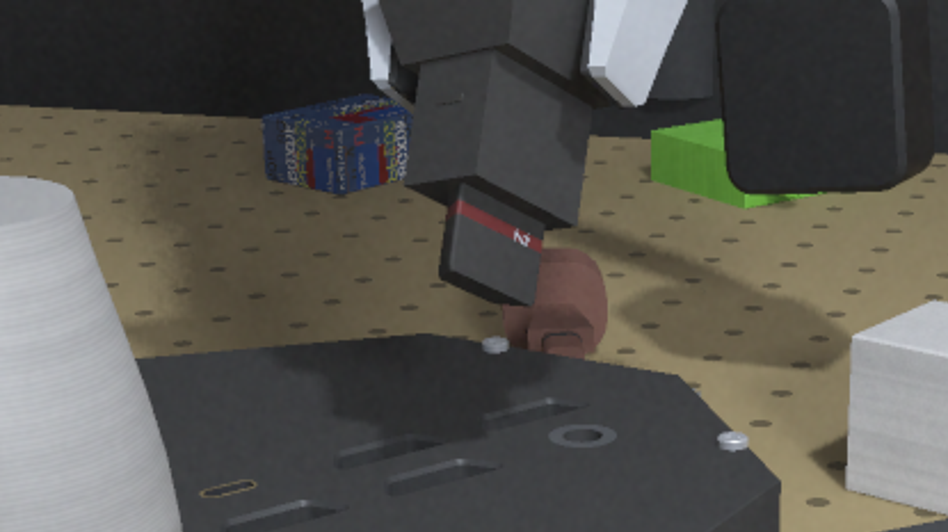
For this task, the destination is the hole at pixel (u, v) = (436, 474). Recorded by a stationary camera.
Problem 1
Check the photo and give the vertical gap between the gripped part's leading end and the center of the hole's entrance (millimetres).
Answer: 32.9
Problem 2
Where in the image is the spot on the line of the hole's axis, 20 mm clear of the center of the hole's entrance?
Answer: (431, 361)
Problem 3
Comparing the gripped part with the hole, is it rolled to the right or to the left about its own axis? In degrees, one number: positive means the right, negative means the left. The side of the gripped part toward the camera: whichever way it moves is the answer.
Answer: +12
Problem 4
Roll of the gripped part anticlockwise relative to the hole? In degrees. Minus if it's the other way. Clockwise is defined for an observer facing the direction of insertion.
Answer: +12
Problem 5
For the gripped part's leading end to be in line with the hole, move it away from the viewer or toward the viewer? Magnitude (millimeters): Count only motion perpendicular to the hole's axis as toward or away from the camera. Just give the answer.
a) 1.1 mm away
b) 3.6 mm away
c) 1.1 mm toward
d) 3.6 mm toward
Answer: b
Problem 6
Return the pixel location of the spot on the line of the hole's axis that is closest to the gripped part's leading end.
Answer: (428, 285)
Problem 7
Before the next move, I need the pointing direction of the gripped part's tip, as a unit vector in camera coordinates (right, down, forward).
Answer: [-0.13, 0.98, -0.14]
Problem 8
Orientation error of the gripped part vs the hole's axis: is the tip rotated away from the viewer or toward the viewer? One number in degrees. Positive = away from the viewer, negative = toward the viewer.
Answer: -32
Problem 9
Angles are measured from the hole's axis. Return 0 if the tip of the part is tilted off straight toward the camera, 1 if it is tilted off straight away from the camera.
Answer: 0
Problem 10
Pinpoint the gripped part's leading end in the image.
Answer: (479, 290)
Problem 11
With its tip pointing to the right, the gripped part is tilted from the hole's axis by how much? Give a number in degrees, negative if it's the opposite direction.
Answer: -10
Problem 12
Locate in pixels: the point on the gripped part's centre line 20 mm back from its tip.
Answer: (496, 172)
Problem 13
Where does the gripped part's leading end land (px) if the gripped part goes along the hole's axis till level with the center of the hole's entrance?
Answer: (486, 480)
